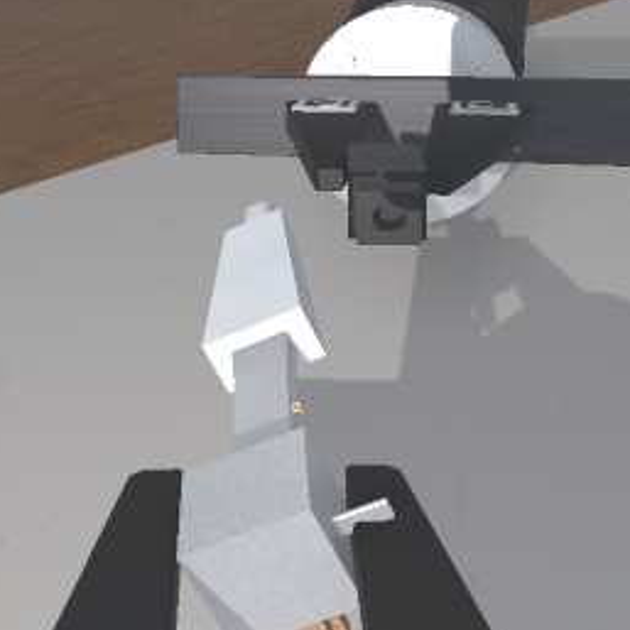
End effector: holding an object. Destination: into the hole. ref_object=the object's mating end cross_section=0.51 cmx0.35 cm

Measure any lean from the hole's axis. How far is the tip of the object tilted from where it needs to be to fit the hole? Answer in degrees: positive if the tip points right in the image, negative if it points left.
-6°

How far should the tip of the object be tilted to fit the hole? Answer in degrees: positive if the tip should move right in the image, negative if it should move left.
+6°

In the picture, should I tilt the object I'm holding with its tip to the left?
No

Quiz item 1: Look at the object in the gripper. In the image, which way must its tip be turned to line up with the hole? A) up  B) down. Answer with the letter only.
B

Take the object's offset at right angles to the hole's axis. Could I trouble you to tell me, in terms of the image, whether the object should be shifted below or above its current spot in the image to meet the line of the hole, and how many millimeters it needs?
Below, 2 mm

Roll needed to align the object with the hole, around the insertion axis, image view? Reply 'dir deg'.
cw 24

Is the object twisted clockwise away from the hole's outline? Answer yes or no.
No

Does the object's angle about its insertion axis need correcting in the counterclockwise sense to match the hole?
No.

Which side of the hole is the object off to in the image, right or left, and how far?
Left, 22 mm

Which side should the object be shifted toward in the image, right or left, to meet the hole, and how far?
Right, 22 mm

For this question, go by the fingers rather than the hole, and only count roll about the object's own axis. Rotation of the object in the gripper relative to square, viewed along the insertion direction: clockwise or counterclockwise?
Counterclockwise

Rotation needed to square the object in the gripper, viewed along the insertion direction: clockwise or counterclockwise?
Clockwise
